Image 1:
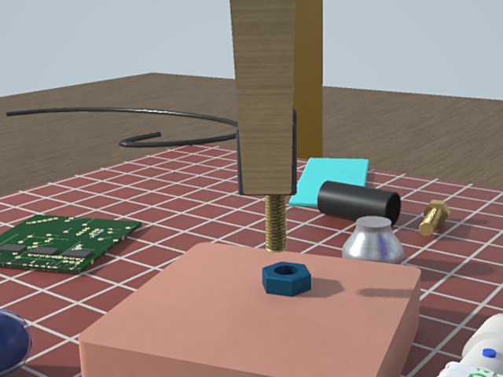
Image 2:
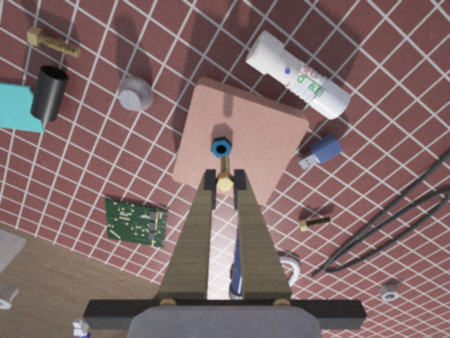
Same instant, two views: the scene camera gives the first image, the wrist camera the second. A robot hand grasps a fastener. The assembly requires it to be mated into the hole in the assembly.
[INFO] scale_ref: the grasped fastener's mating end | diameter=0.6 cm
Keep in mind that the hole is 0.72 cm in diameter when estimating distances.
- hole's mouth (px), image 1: [286, 270]
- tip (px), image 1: [276, 248]
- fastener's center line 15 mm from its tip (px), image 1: [275, 197]
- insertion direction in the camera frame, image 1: [0.02, 0.96, 0.27]
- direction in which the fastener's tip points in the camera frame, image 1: [0.03, 0.95, 0.31]
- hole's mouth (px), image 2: [221, 149]
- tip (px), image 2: [225, 159]
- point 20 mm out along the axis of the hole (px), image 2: [219, 166]
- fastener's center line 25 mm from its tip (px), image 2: [225, 182]
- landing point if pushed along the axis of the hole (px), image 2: [225, 153]
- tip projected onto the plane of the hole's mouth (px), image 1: [276, 273]

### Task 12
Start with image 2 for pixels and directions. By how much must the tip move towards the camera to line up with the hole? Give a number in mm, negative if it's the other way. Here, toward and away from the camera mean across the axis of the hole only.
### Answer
+2

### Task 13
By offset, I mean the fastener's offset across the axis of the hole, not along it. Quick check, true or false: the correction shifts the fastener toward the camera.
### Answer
True

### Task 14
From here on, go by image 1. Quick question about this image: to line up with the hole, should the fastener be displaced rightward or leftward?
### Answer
It should be displaced rightward.

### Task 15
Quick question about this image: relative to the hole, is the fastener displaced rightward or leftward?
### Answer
It's displaced leftward.

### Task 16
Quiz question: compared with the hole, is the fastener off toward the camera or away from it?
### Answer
Toward it

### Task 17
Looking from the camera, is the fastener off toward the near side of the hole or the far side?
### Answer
Near side
